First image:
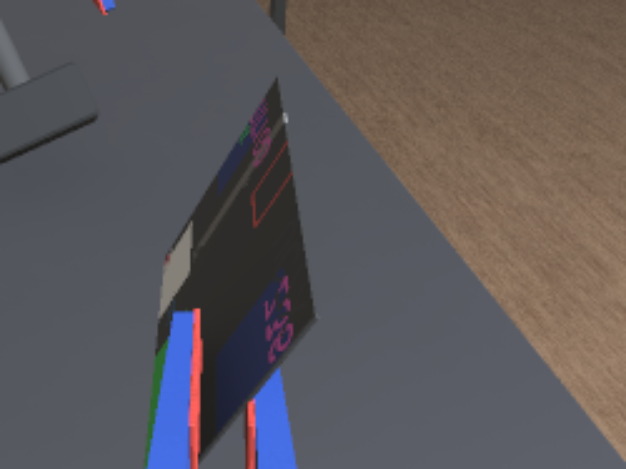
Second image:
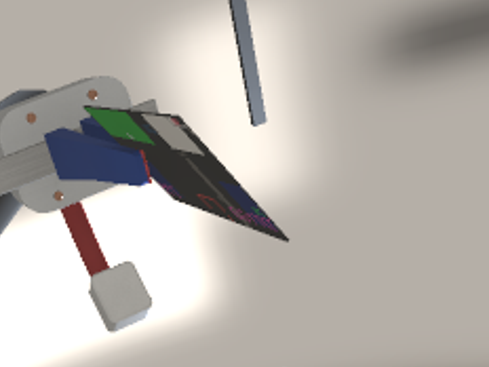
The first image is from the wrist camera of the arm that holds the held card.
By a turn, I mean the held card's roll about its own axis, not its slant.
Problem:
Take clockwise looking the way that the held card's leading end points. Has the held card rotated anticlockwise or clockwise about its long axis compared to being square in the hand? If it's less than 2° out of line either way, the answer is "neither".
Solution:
clockwise
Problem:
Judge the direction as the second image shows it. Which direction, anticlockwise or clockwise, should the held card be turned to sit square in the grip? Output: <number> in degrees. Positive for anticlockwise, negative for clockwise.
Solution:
-30
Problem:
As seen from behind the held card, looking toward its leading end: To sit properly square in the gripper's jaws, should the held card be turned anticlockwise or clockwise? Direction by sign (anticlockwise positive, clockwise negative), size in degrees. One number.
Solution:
30
